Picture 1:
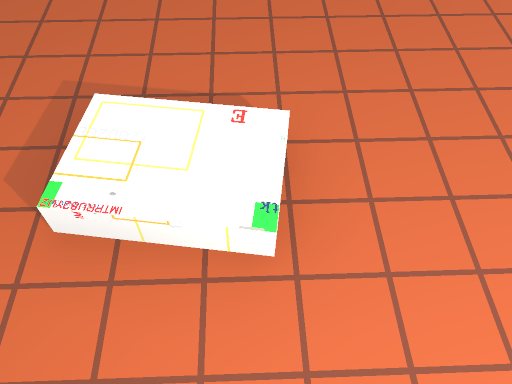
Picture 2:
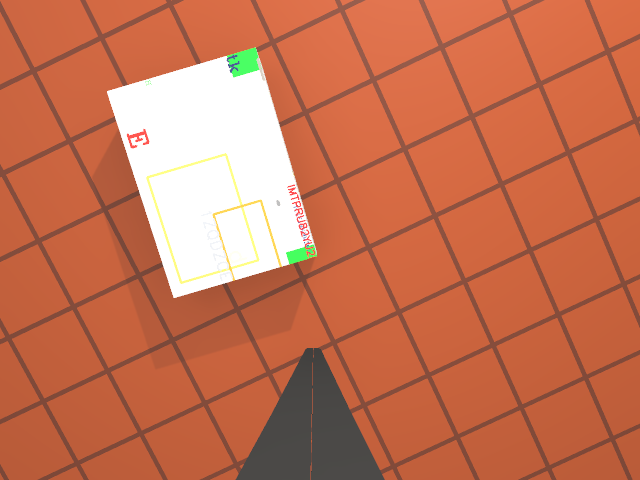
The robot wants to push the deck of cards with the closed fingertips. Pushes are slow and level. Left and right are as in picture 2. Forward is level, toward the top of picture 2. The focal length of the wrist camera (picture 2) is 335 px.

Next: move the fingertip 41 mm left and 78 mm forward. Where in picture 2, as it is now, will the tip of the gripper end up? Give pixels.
[230, 196]

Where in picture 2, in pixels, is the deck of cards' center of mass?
[219, 178]

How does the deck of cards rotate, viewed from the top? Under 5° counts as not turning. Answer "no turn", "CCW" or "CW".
no turn

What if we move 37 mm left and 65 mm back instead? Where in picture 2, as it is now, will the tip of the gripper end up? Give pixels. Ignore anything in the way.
[242, 474]

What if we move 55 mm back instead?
[313, 455]
